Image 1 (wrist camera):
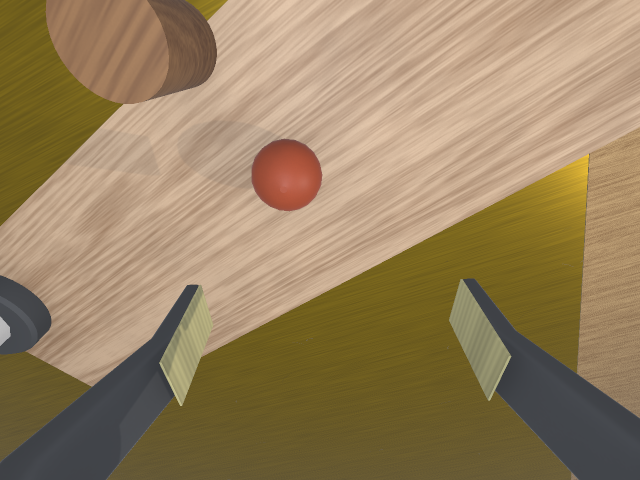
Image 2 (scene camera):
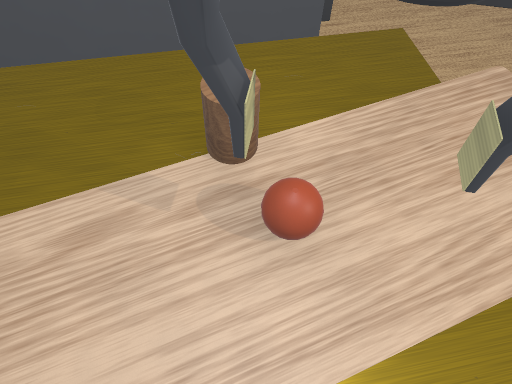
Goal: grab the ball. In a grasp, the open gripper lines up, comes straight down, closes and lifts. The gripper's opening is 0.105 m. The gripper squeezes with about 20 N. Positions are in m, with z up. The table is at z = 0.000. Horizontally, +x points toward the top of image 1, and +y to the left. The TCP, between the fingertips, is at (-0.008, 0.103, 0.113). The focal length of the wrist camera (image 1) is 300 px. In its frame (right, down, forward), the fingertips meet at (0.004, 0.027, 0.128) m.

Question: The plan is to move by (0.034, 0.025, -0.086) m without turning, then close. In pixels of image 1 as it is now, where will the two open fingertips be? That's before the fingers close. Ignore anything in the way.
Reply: (199, 164) and (372, 160)

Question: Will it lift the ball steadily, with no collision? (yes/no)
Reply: yes

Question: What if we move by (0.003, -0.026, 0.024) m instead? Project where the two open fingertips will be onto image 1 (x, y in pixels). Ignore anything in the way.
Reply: (259, 347) and (556, 341)

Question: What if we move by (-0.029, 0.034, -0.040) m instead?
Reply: (181, 293) and (359, 289)

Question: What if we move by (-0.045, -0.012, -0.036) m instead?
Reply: (260, 317) and (433, 313)

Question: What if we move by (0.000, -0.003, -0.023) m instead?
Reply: (229, 272) and (443, 267)
